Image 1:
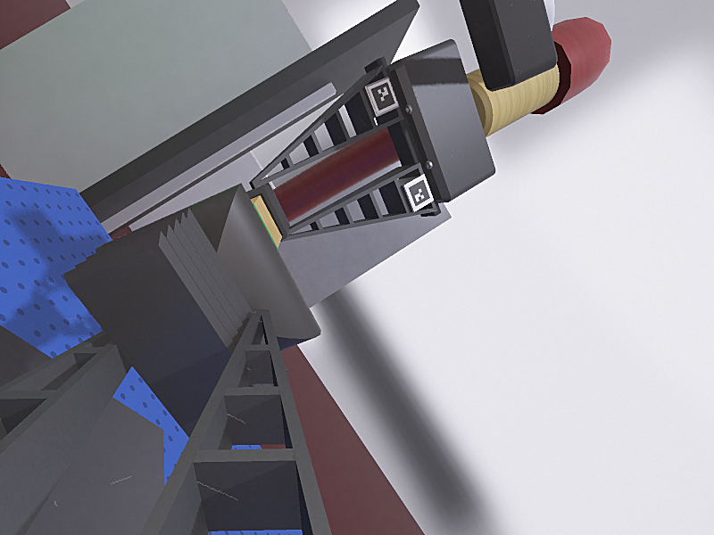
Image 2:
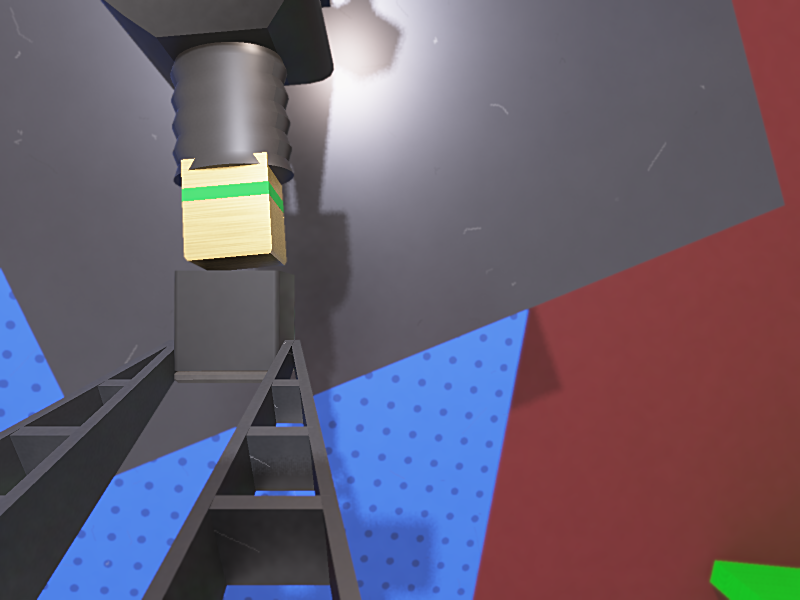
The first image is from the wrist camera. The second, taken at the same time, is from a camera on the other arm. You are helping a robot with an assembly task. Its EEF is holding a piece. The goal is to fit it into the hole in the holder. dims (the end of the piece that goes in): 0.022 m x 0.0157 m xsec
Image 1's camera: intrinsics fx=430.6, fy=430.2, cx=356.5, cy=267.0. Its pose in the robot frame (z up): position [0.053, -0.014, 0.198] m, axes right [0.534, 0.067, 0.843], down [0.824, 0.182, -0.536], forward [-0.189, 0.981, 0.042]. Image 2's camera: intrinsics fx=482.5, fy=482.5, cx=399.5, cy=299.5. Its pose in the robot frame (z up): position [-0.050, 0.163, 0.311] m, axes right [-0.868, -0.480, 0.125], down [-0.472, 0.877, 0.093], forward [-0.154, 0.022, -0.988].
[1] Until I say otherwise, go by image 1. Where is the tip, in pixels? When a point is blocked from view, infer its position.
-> (256, 222)
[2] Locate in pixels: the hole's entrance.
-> (257, 221)
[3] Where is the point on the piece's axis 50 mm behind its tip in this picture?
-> (231, 265)
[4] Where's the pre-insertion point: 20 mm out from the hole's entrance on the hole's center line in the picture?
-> (252, 229)
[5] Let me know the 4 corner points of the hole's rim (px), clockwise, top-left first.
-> (230, 206), (261, 192), (283, 235), (253, 248)
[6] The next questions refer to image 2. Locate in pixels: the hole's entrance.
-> (238, 273)
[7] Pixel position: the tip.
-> (238, 263)
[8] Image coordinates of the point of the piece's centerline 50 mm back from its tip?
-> (230, 89)
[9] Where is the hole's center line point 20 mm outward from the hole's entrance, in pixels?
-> (238, 198)
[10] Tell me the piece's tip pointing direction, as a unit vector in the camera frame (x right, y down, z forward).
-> [0.09, 0.99, -0.14]
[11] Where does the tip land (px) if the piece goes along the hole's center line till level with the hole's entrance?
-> (238, 273)
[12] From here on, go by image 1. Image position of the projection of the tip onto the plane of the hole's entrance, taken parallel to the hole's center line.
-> (257, 221)
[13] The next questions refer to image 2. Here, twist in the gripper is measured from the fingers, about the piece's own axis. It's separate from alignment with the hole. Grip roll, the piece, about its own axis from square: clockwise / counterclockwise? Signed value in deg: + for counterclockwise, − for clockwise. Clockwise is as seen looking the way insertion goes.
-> 23
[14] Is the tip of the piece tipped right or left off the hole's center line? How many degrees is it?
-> right, 3 degrees
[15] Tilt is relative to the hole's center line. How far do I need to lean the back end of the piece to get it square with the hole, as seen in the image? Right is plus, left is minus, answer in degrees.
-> 3°
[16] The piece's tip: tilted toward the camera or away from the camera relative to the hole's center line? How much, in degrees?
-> toward, 9 degrees
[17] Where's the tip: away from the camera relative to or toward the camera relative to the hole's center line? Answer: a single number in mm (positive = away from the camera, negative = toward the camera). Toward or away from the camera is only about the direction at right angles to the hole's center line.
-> 0.0
